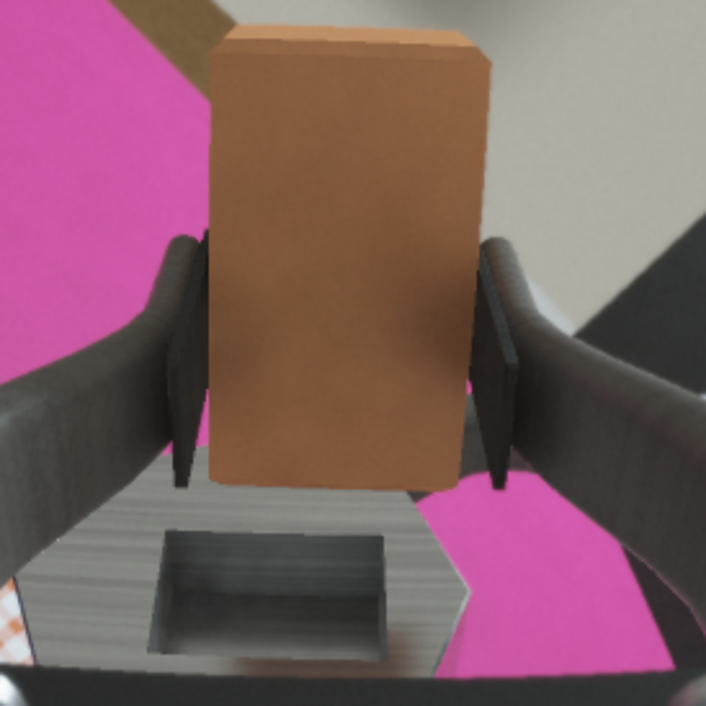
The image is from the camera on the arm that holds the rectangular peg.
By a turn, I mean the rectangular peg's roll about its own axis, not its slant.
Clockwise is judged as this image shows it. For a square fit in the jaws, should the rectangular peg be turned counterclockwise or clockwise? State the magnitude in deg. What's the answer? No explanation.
0°
